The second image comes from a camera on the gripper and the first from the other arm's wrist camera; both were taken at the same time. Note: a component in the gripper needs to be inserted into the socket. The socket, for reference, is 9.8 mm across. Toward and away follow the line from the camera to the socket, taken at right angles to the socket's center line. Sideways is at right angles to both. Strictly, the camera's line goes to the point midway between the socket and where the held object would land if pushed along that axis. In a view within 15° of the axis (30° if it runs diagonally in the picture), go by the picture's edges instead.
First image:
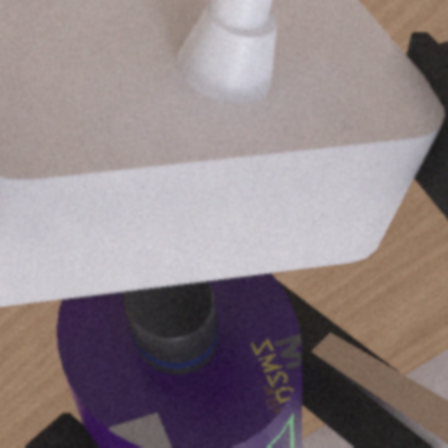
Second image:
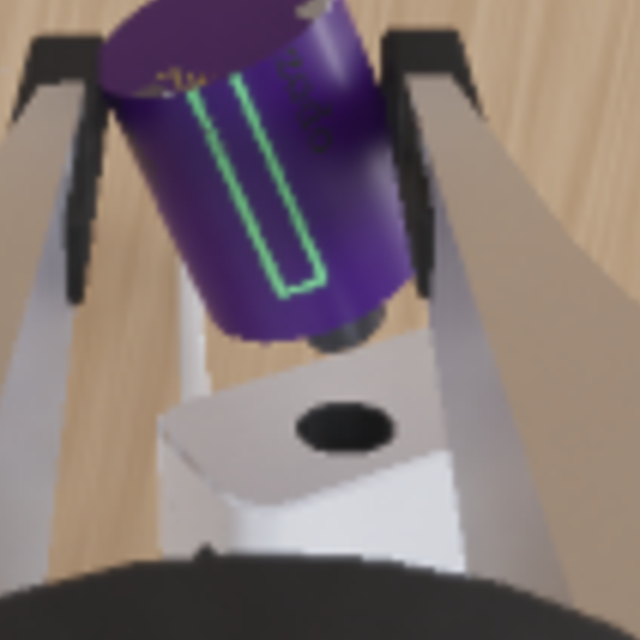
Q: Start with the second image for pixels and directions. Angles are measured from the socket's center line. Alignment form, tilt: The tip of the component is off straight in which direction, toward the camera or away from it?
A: The tip is off straight by 7° away from the camera.

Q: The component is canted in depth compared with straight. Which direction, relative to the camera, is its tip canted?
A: Away from the camera

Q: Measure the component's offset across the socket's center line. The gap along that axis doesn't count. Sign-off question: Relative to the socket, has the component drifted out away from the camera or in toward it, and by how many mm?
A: In toward the camera, 2.1 mm

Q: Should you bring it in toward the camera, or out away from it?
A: Out away from it

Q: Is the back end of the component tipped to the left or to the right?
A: left
